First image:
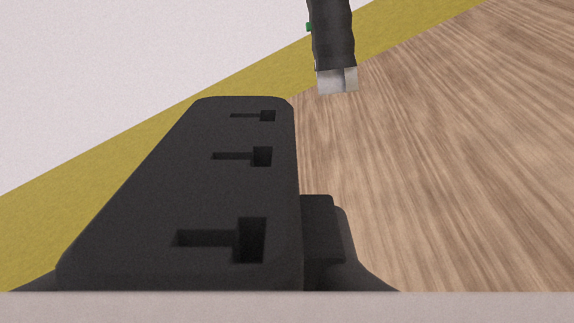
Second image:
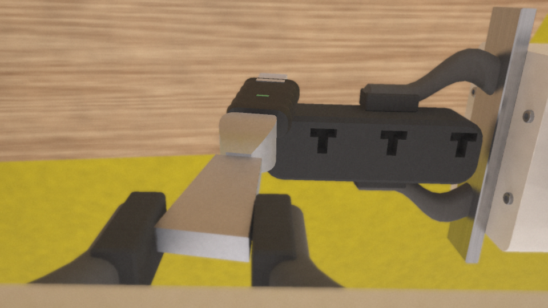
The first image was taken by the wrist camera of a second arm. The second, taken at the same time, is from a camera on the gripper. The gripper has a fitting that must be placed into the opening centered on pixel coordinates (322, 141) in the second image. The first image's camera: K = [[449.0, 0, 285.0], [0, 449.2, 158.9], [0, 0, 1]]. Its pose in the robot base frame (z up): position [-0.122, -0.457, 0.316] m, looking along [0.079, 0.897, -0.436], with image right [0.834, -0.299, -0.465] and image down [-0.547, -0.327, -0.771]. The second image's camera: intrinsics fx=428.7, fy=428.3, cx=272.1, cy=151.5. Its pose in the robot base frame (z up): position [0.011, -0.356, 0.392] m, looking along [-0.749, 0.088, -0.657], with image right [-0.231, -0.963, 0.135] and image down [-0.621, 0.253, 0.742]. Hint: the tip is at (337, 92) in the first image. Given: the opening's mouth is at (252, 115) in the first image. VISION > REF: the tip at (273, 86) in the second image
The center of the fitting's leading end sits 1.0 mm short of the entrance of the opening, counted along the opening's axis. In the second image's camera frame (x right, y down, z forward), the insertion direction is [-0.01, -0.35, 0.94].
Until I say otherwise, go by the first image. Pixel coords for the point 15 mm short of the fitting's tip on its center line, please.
(331, 34)

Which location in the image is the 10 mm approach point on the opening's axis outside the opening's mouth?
(251, 70)

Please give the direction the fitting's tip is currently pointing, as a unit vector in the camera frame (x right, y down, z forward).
[0.13, 0.97, 0.19]

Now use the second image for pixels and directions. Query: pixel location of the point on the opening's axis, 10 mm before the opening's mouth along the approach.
(326, 150)

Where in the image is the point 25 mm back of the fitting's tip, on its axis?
(261, 112)

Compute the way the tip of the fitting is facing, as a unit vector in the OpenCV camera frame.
[0.15, -0.46, 0.88]

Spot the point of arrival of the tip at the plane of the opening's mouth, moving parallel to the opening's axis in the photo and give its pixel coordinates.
(273, 85)

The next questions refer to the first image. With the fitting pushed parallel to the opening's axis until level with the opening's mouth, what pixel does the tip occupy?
(337, 96)

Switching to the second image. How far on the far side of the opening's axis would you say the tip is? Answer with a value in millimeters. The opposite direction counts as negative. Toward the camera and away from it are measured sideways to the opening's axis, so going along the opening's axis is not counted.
-25.7

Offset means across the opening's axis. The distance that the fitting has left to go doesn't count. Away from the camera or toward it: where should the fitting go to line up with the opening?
Away from it

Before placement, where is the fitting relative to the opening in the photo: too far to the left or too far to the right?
It's too far to the left.

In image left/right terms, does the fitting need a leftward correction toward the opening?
No

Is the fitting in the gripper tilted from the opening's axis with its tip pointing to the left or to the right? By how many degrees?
11 deg right

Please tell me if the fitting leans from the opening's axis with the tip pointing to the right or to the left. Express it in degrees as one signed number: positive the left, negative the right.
-11

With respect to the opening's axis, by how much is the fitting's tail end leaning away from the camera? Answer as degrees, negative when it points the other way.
5

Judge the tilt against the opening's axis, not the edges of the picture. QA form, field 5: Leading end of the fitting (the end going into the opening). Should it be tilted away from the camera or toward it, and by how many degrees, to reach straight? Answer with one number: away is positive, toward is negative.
5°
